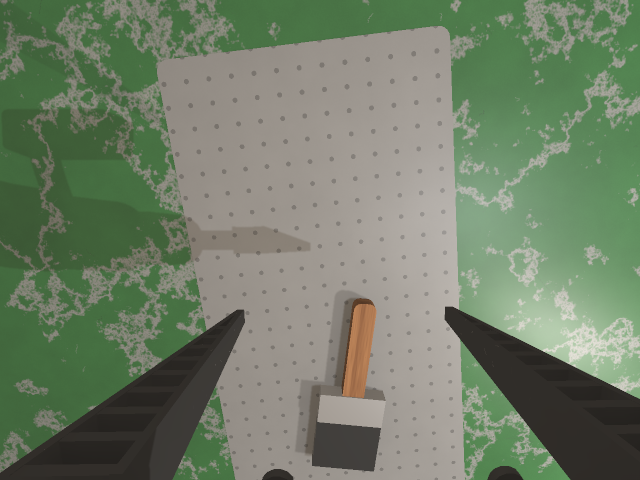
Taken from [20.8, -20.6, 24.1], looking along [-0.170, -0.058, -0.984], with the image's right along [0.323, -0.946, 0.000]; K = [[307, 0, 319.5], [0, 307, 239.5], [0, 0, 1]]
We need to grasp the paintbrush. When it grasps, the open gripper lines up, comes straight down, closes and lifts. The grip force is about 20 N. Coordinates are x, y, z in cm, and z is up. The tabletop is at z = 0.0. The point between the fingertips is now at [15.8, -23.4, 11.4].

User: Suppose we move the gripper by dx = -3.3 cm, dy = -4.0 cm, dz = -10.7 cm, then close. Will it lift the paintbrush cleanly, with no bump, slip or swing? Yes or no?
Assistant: Yes

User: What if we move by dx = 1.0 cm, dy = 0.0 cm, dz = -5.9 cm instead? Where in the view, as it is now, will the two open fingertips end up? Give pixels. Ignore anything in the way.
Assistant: [271, 261] and [413, 259]

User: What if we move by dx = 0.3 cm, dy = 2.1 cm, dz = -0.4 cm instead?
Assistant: [204, 291] and [401, 288]

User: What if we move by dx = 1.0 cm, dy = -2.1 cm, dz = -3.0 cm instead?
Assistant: [301, 287] and [466, 284]

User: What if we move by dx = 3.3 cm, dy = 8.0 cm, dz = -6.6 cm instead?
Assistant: [161, 184] and [303, 182]

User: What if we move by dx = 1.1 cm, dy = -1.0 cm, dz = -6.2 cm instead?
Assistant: [288, 264] and [426, 262]

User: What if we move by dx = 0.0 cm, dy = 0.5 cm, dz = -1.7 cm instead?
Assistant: [242, 298] and [421, 295]

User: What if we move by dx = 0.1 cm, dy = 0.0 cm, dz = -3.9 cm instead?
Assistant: [261, 285] and [417, 283]

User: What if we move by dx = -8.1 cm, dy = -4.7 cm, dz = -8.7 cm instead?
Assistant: [301, 380] and [414, 378]
